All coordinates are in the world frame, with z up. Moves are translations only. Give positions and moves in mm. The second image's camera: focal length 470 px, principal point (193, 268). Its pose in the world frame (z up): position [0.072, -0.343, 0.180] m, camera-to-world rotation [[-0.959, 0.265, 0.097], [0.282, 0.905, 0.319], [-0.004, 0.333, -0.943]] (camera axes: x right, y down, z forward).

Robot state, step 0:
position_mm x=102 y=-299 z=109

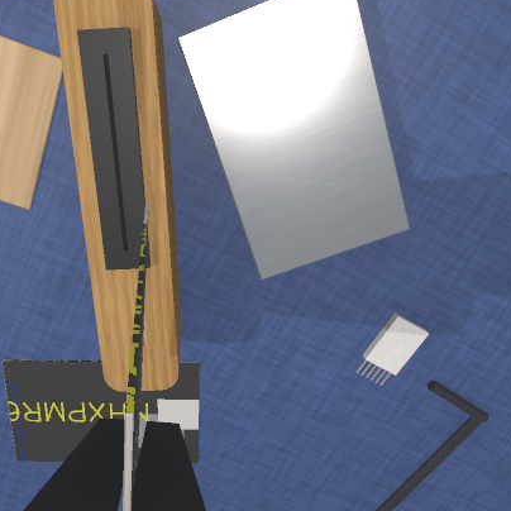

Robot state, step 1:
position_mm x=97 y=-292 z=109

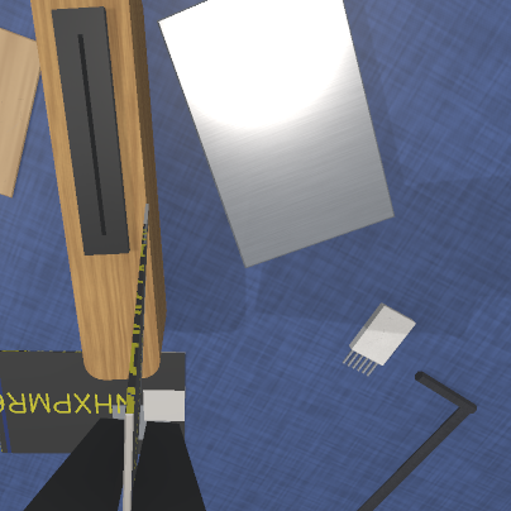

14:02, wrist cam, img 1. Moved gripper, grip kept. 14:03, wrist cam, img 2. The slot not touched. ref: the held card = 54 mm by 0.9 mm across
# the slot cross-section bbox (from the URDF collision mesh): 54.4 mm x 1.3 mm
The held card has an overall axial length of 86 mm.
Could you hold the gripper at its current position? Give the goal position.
x=97 y=-292 z=109
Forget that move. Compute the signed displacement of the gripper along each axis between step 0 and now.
x=-5 y=7 z=0
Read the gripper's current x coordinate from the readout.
97 mm
